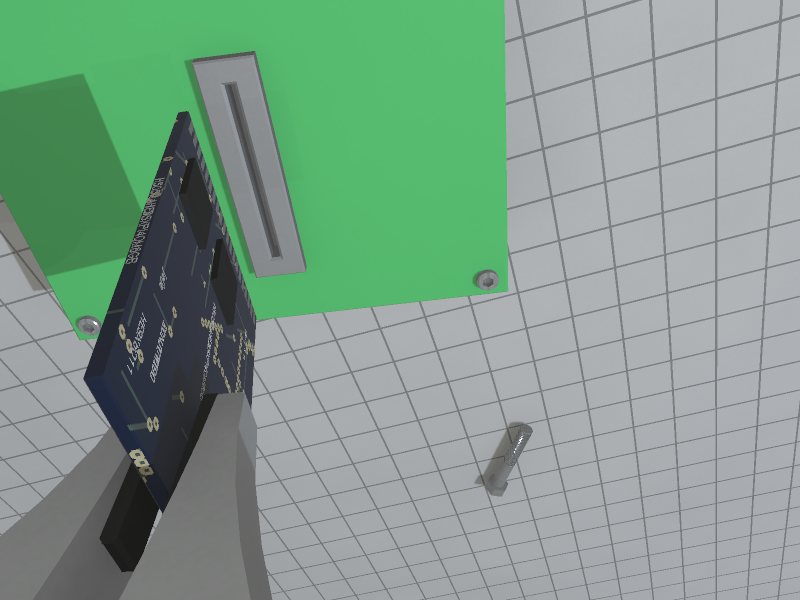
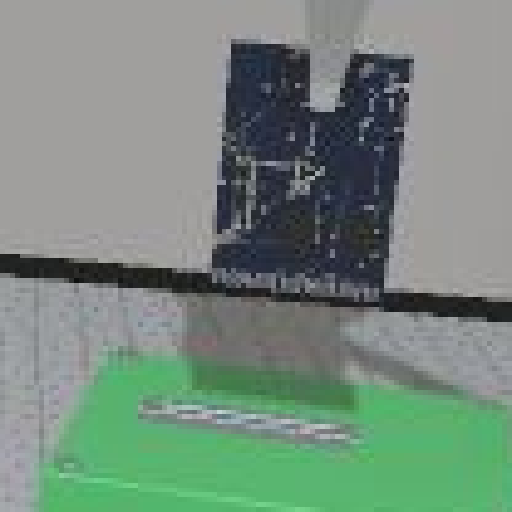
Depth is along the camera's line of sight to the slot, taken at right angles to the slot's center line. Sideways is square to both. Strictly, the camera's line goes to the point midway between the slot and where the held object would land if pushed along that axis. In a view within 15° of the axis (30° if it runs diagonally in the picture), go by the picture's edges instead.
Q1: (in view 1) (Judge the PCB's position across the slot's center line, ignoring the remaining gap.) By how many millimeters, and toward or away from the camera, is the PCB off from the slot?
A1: 6 mm toward the camera.
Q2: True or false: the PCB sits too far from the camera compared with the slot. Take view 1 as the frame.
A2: False
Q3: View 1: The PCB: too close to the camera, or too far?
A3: Too close
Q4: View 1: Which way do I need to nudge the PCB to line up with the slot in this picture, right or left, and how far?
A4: Right, 3 mm
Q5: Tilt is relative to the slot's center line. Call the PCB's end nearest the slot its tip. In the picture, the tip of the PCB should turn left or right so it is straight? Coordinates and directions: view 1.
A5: right
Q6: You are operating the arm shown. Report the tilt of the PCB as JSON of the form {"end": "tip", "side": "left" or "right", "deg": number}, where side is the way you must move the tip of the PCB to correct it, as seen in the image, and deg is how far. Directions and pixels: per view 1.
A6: {"end": "tip", "side": "right", "deg": 5.6}
